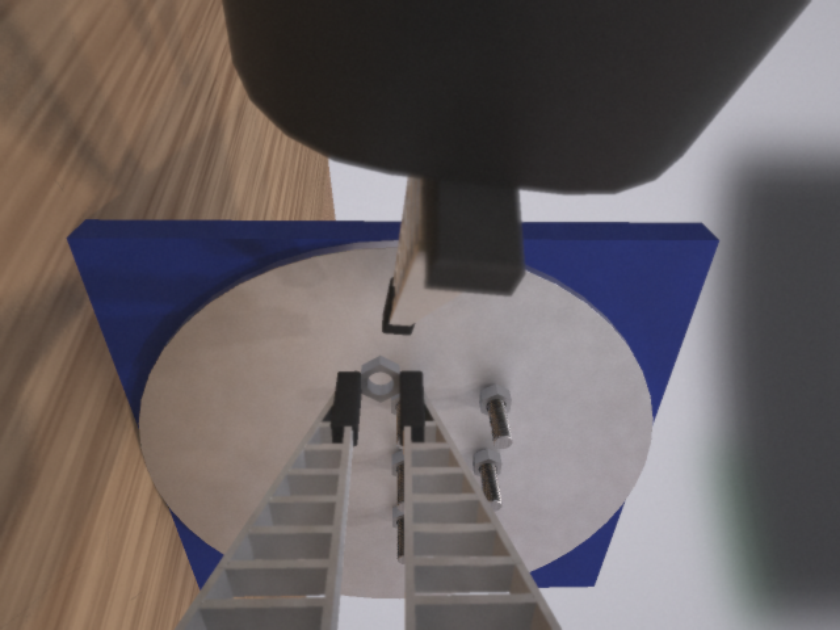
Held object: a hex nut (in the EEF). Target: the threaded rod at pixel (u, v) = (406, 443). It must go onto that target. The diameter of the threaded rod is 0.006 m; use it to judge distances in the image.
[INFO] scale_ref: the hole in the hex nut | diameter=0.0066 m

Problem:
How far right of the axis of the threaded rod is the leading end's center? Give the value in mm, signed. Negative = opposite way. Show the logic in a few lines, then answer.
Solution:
Leading end at (380, 373), threaded rod at (406, 443)
Gap along the axis ≈ 6.8 mm
Pushed straight on, it lands at (381, 357)
Its miss has a component of 25.6 px left
Scale that way ≈ 3.5 px/mm
Offset = 25.6 / 3.5 = 7.3 mm
Final answer: -7.3
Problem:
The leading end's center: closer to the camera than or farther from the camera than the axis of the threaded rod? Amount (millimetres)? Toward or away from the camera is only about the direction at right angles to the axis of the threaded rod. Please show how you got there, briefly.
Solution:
Leading end at (380, 373), threaded rod at (406, 443)
Gap along the axis ≈ 6.8 mm
Pushed straight on, it lands at (381, 357)
Its miss has a component of 86.2 px closer to the camera
Scale that way ≈ 2.54 px/mm
Offset = 86.2 / 2.54 = 33.9 mm
Final answer: closer, 33.9 mm
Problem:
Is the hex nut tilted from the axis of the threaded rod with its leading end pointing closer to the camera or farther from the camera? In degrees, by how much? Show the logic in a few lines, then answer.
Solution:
Leading end at (380, 373)
10 mm back along its center line: (379, 394)
If it were straight, that would be at (379, 400)
The difference has a component of 6.1 px closer to the camera
At about 3.01 px/mm, that's 6.1 / 3.01 = 2.0 mm
Its back end leans asin(2.0 / 10) = 12° that way, so its leading end points farther from the camera
Final answer: farther, 12°
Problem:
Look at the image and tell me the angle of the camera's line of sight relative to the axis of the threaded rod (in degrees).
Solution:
48°
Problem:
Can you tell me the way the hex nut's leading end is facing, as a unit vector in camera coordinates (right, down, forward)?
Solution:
[-0.04, -0.40, 0.92]
